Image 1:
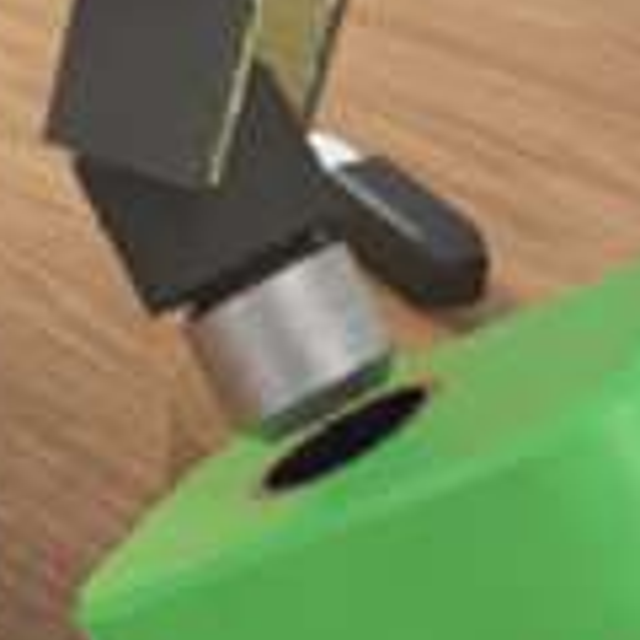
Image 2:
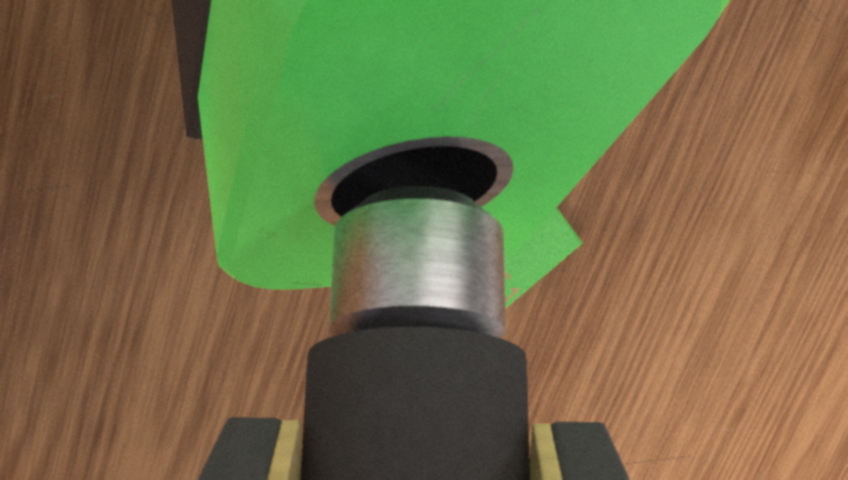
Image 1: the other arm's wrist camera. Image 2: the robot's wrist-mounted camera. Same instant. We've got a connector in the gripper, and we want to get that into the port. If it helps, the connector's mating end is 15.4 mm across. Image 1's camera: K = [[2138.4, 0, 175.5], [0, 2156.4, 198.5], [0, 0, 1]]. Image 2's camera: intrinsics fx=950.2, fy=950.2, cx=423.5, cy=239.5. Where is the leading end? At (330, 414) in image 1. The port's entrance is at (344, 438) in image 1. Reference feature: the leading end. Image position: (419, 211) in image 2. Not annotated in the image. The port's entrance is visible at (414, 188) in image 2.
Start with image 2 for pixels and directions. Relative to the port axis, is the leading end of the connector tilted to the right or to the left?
right
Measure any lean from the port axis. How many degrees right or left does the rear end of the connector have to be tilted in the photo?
12° right.
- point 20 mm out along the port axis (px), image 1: (220, 230)
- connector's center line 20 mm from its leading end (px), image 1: (215, 201)
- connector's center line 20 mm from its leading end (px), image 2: (416, 428)
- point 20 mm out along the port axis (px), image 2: (458, 396)
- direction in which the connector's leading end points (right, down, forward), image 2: [0.01, -0.93, 0.38]
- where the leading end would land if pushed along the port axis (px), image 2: (414, 188)
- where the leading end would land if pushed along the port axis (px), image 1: (344, 438)
